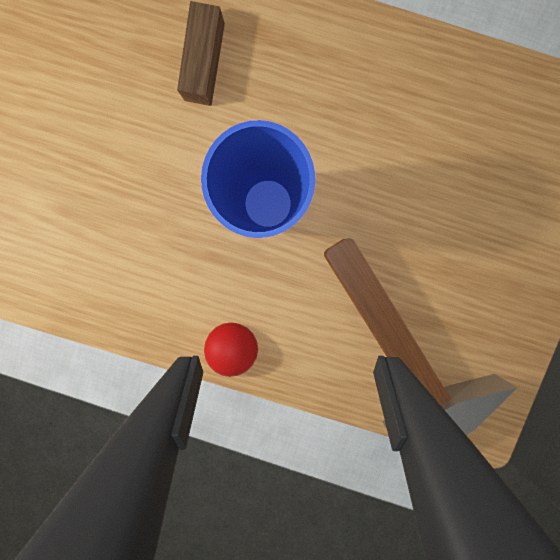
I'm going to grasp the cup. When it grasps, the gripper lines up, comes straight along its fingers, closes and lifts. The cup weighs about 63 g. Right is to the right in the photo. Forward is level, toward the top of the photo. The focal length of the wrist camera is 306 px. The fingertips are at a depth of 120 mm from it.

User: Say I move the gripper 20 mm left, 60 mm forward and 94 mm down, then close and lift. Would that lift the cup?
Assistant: No.

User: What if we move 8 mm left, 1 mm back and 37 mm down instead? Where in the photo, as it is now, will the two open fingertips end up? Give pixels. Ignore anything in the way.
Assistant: (205, 338) and (337, 338)

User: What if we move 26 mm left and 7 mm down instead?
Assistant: (145, 356) and (308, 356)
